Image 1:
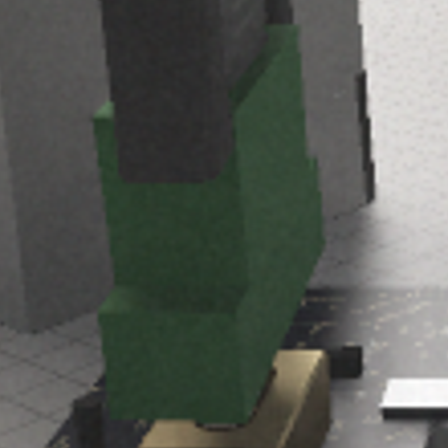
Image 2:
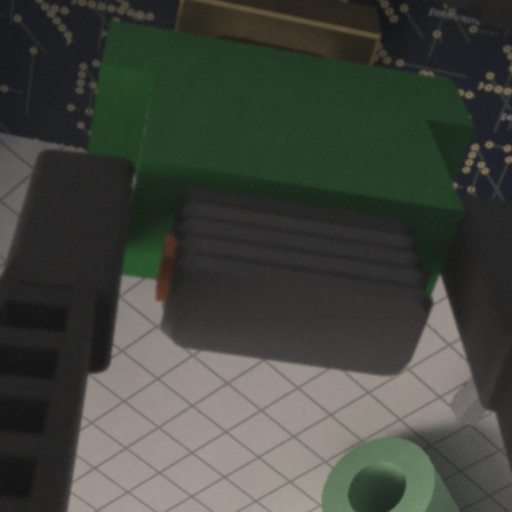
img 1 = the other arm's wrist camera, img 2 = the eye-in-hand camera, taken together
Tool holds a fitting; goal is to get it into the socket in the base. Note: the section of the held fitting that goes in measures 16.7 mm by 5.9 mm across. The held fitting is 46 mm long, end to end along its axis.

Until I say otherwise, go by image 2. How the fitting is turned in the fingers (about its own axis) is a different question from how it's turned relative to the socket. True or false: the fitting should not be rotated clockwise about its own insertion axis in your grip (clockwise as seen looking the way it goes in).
True
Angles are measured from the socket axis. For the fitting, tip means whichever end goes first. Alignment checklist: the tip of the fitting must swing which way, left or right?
right
